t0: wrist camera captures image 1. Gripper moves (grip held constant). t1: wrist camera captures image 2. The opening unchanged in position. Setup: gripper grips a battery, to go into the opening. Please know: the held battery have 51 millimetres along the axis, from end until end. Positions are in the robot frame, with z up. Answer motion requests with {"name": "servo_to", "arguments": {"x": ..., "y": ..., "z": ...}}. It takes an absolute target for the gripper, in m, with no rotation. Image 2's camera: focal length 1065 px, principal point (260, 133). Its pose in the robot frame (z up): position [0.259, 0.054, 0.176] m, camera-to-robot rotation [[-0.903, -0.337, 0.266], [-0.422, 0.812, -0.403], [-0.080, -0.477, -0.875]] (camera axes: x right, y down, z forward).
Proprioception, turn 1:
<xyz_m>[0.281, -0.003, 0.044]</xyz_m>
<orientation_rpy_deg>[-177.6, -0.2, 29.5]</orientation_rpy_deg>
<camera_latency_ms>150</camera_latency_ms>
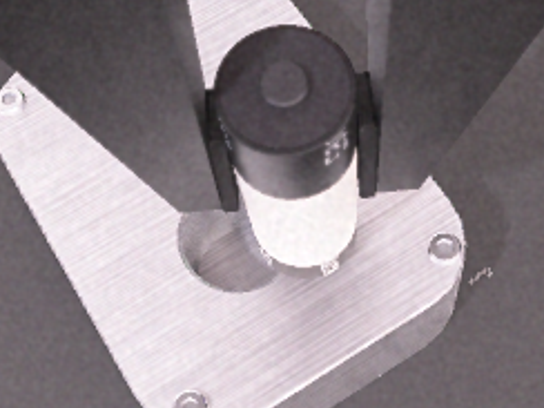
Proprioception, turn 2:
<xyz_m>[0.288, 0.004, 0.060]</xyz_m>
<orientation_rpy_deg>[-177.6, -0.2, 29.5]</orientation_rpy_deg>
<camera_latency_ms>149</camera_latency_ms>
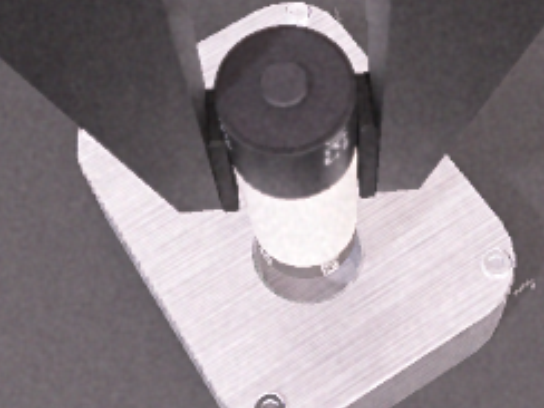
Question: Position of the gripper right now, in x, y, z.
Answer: [0.288, 0.004, 0.060]
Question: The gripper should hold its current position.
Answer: {"name": "servo_to", "arguments": {"x": 0.288, "y": 0.004, "z": 0.060}}
